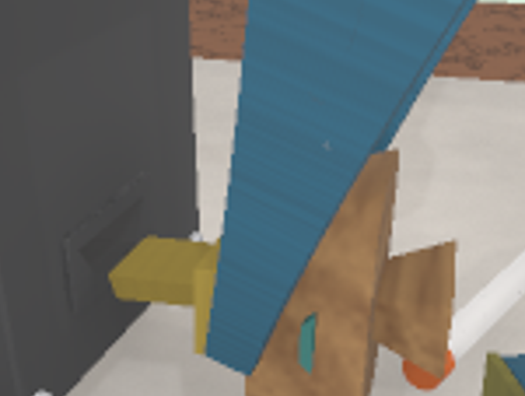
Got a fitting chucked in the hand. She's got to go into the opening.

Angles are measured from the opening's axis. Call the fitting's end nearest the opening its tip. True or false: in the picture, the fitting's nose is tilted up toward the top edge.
False
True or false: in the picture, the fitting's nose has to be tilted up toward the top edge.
True
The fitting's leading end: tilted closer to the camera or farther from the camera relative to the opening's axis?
closer
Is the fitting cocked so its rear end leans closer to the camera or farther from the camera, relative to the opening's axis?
farther
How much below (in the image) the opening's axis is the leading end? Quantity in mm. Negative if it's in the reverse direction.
6.1
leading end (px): (128, 269)
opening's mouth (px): (115, 240)
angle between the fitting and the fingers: 73°
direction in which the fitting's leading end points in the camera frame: [-0.97, -0.13, 0.19]
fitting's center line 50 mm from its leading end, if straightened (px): (335, 303)
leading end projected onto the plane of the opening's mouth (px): (116, 267)
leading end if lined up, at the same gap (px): (127, 242)
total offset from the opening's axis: 6.6 mm
